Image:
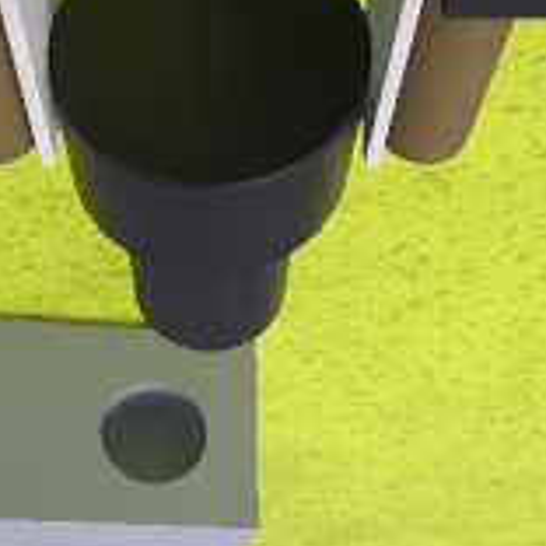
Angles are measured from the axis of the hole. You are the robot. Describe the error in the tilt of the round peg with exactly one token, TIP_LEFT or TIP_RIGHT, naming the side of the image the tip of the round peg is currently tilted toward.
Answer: TIP_RIGHT
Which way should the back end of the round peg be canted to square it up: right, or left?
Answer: It should be canted right.
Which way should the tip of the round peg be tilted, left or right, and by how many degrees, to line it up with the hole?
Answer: Left, 9 degrees
